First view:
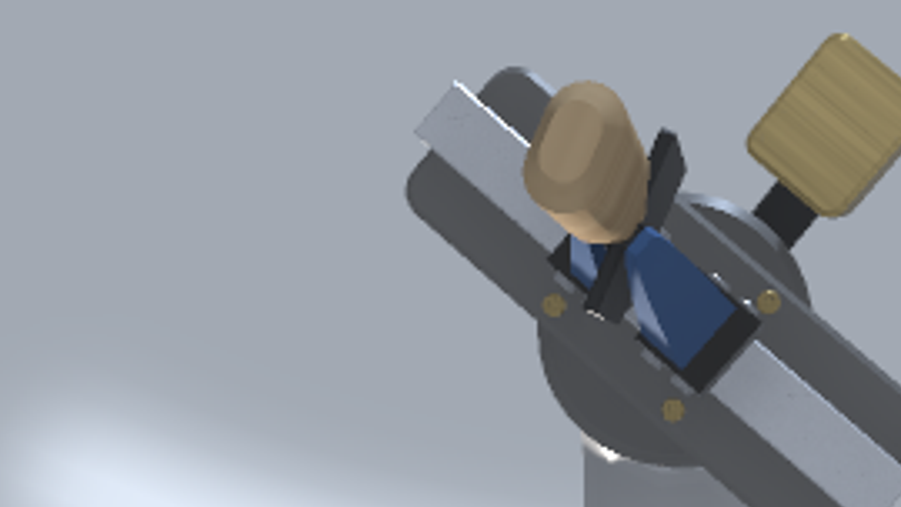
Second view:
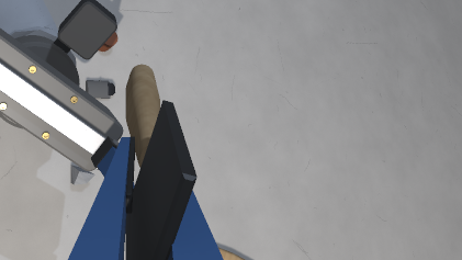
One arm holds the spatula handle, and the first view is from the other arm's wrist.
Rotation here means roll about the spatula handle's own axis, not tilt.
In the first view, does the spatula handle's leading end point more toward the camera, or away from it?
toward
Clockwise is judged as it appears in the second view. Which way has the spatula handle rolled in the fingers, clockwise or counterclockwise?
clockwise
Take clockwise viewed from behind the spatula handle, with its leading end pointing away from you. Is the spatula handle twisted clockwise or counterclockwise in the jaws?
clockwise
